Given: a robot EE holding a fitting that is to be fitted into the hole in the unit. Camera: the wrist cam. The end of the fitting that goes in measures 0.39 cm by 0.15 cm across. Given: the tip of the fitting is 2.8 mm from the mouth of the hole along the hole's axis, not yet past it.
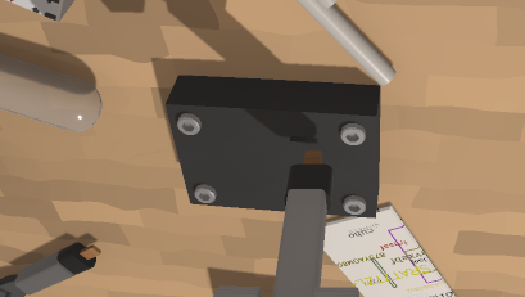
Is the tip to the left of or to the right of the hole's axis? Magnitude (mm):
4 mm right
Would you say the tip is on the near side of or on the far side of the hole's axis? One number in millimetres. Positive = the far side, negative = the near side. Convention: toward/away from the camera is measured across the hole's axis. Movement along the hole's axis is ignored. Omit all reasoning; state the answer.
1
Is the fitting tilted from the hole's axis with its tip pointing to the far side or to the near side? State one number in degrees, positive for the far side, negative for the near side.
5
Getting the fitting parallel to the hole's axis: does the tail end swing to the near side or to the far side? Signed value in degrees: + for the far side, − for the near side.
5
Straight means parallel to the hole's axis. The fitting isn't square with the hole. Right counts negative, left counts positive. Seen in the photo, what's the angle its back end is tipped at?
-3°
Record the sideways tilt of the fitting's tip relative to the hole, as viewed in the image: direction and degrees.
Left, 3°
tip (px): x=313, y=153
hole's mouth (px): x=298, y=139
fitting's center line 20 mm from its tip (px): x=306, y=211
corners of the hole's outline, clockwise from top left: x=289, y=136, x=306, y=137, x=306, y=142, x=289, y=141
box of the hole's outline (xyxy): [289, 136, 306, 142]
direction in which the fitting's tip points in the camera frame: [-0.01, -0.64, 0.77]
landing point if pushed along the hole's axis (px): x=315, y=145
